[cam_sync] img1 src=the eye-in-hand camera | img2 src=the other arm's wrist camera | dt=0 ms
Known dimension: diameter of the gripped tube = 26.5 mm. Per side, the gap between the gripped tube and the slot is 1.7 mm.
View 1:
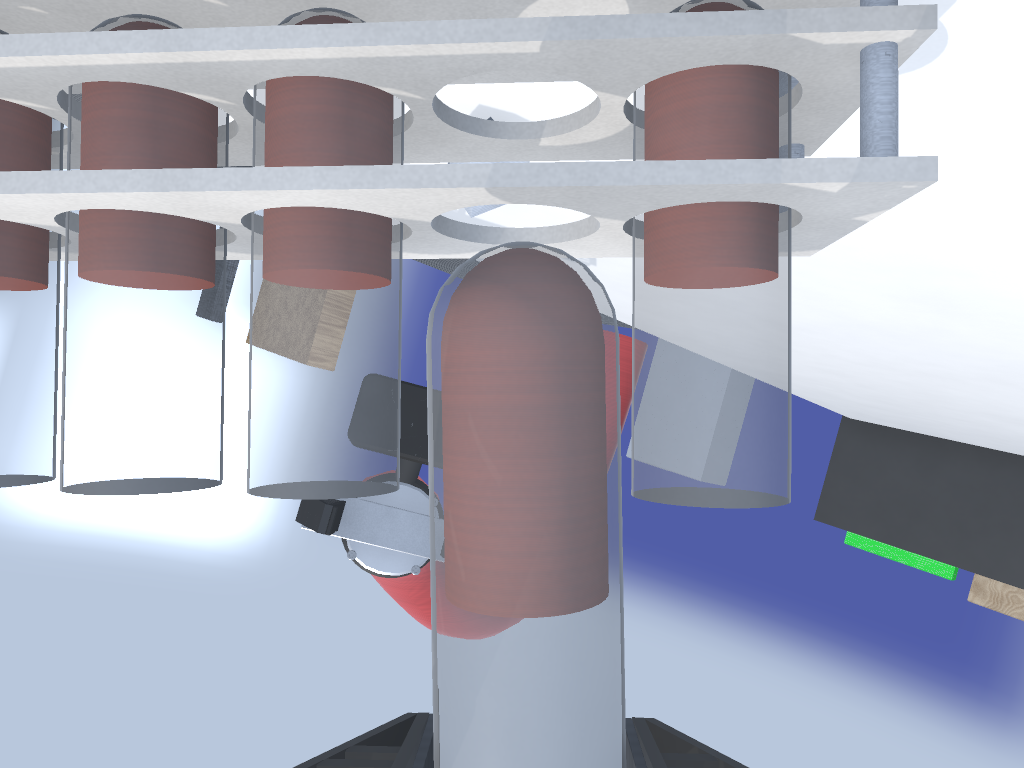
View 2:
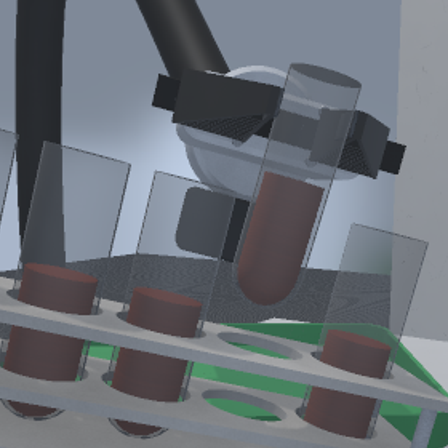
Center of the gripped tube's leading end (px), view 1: (520, 245)
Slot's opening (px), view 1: (515, 227)
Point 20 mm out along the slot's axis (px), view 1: (514, 339)
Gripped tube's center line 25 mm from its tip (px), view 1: (524, 426)
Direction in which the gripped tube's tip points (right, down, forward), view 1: [-0.02, -1.00, -0.01]
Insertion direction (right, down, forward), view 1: [0.01, -1.00, 0.02]
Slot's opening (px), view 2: (260, 345)
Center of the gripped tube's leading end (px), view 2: (257, 305)
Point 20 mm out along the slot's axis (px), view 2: (275, 287)
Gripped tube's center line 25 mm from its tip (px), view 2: (276, 240)
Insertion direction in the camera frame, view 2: [-0.25, 0.96, 0.14]
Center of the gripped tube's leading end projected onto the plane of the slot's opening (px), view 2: (251, 329)
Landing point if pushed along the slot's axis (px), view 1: (521, 178)
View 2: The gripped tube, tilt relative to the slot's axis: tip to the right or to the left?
Left
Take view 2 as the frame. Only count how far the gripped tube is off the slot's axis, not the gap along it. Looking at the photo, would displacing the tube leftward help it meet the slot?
No
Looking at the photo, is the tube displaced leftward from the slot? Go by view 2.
Yes
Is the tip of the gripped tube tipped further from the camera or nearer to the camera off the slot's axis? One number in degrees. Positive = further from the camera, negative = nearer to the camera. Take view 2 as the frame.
+1
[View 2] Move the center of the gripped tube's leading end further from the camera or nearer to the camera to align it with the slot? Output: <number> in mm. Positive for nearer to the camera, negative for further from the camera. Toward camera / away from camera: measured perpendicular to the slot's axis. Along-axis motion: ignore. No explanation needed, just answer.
+27.6
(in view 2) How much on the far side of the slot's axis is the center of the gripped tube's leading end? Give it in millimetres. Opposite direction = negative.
+27.6
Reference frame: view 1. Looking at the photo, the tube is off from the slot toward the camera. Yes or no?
Yes
